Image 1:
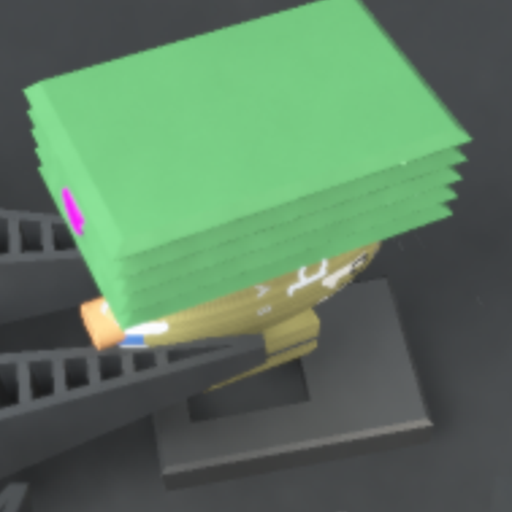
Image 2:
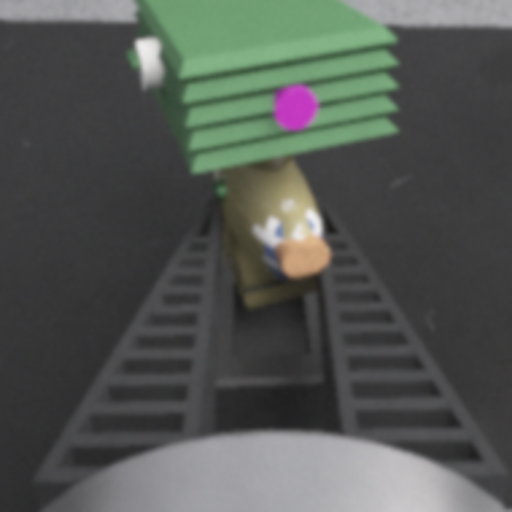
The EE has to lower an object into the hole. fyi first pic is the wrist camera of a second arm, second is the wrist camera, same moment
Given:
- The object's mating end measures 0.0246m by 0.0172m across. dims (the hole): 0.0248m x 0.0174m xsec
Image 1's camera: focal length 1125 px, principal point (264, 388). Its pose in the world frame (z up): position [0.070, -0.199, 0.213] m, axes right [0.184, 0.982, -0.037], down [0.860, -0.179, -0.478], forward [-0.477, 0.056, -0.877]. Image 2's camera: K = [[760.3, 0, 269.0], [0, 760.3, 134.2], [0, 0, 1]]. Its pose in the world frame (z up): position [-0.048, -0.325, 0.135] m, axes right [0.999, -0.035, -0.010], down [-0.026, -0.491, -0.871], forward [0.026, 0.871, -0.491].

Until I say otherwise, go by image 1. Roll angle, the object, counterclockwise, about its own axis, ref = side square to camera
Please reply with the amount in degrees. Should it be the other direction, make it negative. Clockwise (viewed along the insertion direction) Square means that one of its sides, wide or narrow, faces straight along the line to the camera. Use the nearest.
26
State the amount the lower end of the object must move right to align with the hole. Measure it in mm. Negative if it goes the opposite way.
0.0
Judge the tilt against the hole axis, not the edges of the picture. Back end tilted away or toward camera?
away
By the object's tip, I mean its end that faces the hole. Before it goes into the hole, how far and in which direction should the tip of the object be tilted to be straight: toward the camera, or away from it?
4° away from the camera
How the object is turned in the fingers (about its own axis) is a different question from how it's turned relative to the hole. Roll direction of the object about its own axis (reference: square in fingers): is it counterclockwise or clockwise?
counterclockwise
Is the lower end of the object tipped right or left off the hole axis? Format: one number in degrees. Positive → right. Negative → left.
-4
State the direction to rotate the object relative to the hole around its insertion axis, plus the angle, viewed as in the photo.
clockwise, 15°
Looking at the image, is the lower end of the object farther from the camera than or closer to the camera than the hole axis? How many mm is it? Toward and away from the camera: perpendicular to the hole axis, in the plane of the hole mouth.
0.1 mm farther
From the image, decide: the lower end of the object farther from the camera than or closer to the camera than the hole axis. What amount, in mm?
0.1 mm farther
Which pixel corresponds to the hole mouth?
(243, 375)
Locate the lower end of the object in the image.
(240, 343)
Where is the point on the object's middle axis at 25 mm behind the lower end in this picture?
(242, 262)
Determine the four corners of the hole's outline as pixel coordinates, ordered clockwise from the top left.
(178, 351), (294, 330), (310, 401), (191, 422)
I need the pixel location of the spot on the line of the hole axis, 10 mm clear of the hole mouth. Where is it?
(240, 351)
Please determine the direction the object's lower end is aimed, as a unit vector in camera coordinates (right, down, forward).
[-0.03, 0.54, 0.84]
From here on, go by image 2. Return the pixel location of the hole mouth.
(269, 315)
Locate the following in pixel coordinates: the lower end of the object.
(268, 272)
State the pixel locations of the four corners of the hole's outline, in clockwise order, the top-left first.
(233, 282), (302, 280), (310, 353), (232, 356)
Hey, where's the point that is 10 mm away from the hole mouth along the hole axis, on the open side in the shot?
(269, 282)
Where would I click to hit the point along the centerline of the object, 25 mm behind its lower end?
(260, 175)
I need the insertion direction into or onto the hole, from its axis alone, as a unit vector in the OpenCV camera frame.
[0.01, 0.87, 0.49]
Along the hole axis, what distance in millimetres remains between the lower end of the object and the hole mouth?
13.0 mm
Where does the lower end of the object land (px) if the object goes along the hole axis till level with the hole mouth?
(269, 315)
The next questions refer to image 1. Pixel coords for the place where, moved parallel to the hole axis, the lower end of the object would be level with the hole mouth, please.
(243, 375)
